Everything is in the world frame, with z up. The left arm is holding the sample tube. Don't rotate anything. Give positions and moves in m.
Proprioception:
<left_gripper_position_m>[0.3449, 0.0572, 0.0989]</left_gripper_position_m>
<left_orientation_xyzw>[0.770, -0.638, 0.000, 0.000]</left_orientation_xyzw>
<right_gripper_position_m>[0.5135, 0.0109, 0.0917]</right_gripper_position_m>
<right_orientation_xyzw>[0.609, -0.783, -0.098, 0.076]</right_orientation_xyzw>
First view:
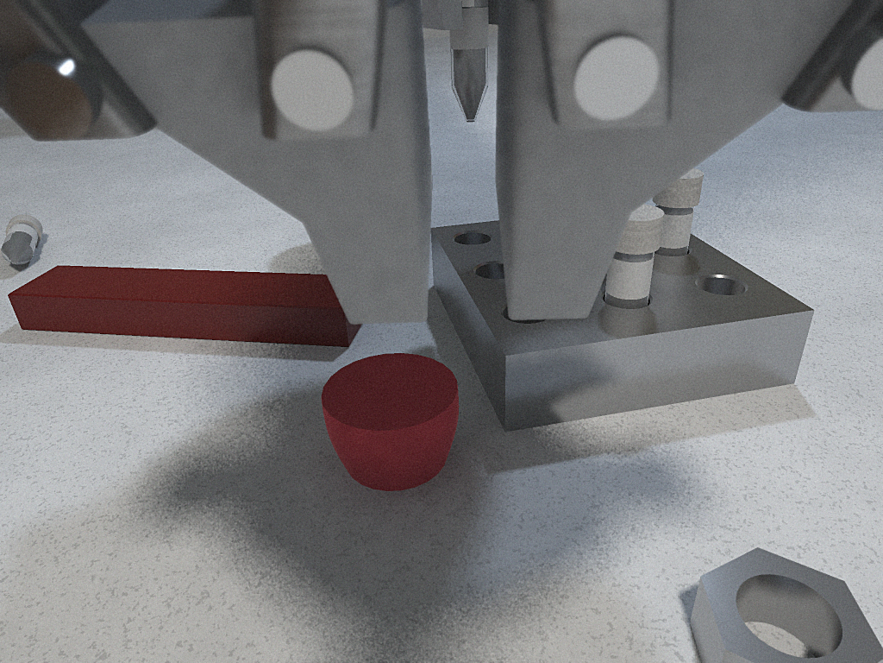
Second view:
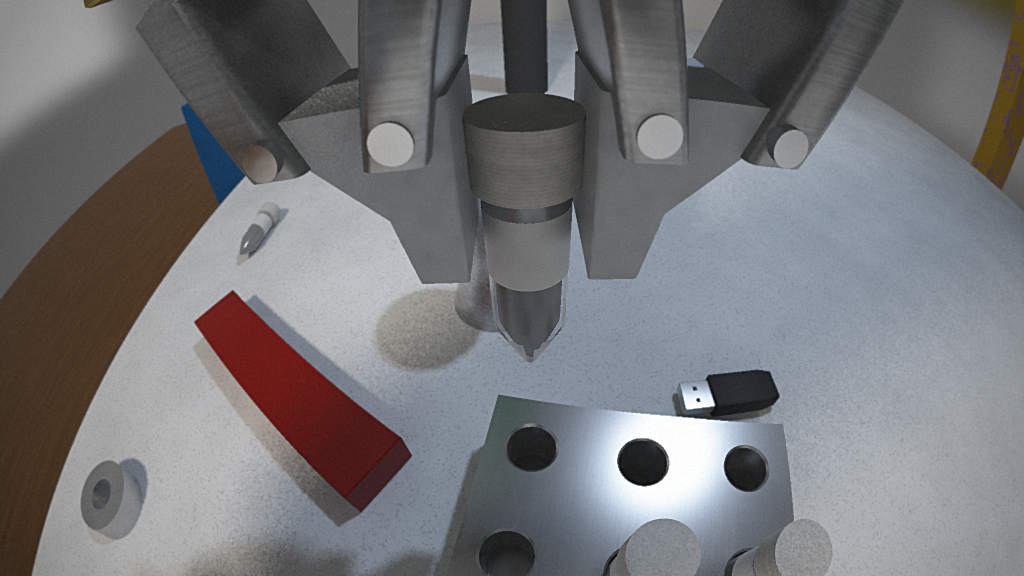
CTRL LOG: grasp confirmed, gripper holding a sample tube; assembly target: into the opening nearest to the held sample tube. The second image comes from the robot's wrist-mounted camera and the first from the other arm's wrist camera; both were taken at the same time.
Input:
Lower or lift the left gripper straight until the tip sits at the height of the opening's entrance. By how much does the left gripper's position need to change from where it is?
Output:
[0.0000, 0.0000, -0.0432]
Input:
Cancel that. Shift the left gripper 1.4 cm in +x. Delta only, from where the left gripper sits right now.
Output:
[0.0140, 0.0000, 0.0000]
